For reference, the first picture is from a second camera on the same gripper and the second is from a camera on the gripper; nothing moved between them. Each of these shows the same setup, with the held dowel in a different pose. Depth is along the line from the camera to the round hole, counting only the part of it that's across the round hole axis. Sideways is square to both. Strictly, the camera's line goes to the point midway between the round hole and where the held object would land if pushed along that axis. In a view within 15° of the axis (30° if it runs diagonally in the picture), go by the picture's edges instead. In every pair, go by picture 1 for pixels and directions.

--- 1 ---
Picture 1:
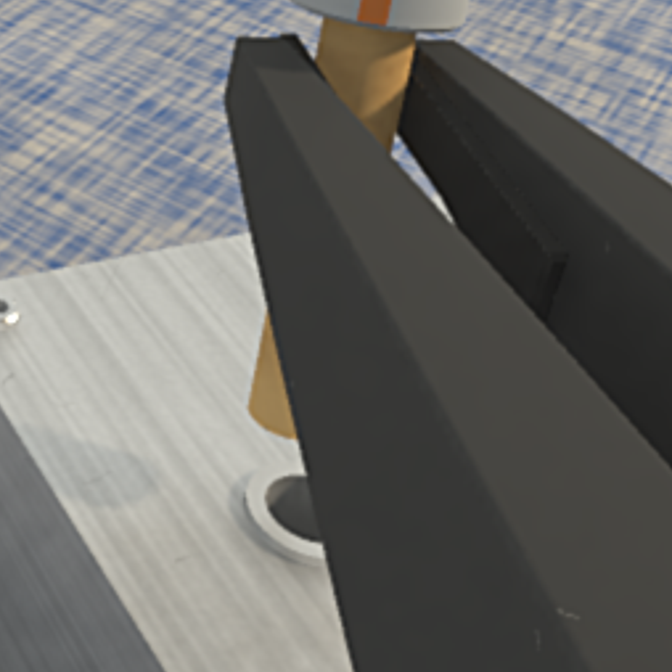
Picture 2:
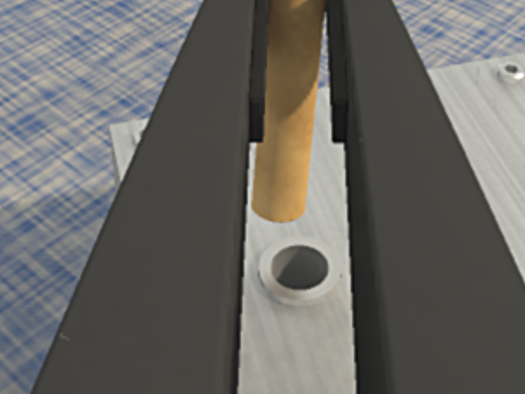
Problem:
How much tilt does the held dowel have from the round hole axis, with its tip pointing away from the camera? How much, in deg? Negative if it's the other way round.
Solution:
-15

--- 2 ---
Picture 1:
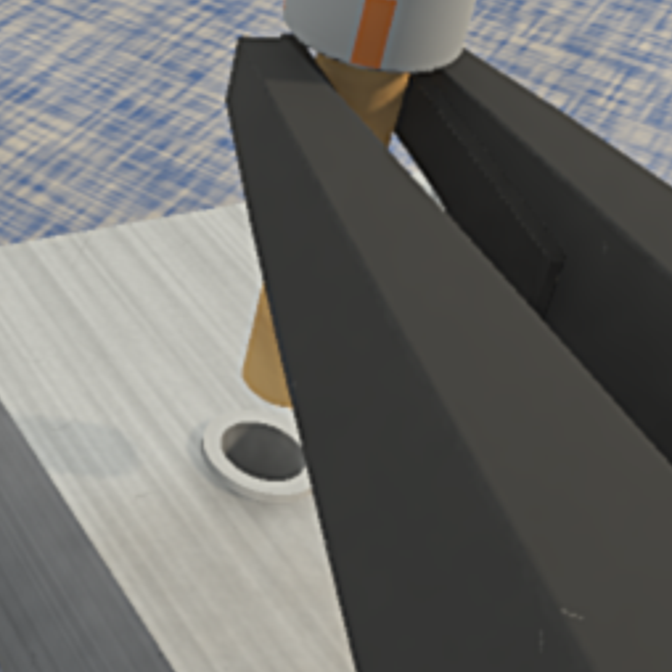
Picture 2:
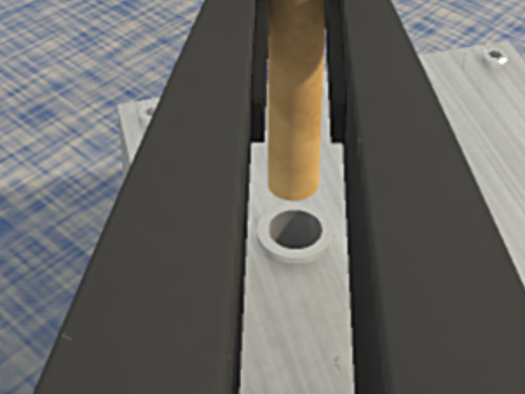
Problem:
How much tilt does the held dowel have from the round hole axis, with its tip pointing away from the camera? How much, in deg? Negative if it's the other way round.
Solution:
0

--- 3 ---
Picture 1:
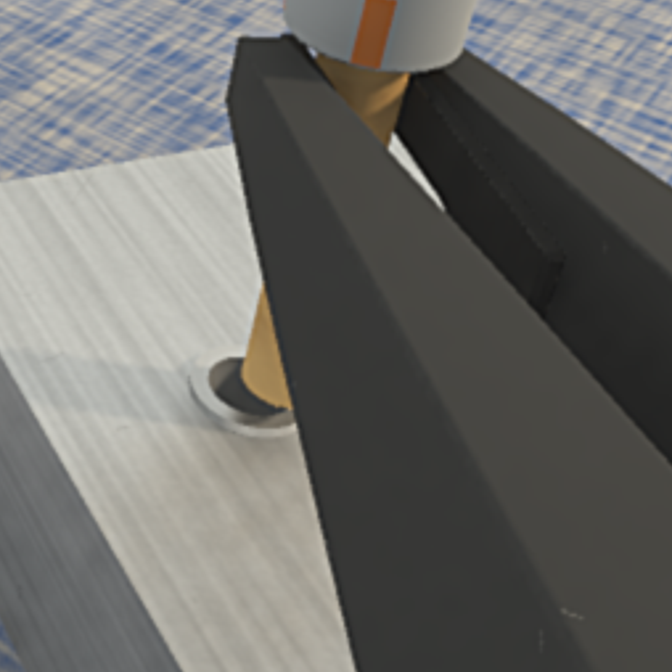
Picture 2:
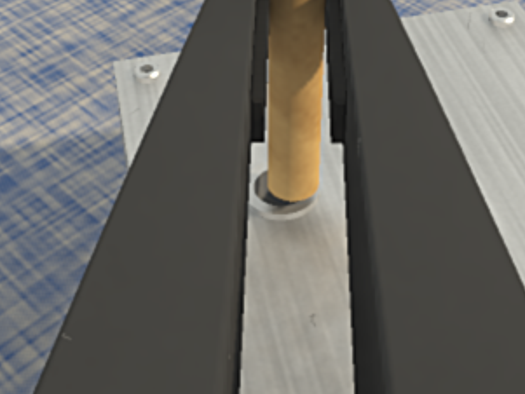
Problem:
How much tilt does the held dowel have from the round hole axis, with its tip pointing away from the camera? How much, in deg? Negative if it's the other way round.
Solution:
-2
